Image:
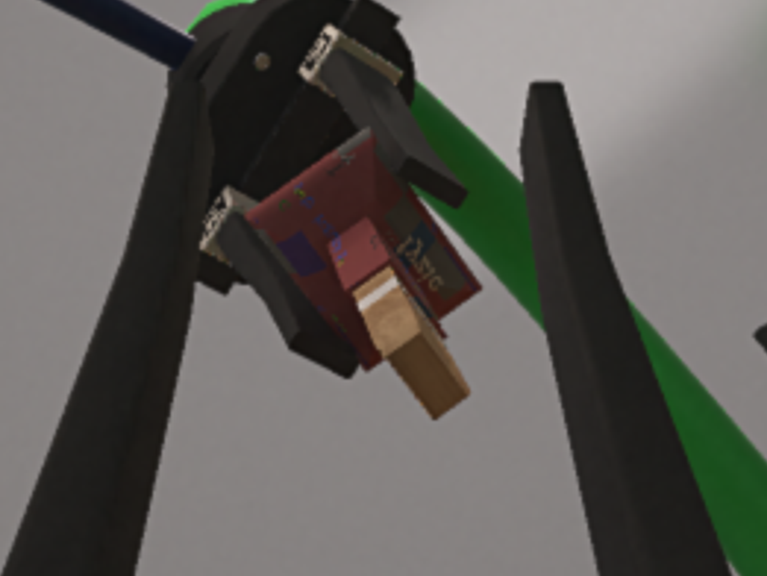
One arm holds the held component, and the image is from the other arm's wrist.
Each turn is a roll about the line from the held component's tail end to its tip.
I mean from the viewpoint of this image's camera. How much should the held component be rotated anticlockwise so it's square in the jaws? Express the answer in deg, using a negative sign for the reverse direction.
22
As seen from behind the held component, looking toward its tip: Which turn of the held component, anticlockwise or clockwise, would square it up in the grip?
clockwise
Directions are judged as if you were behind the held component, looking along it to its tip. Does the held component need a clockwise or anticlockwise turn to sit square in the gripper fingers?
clockwise
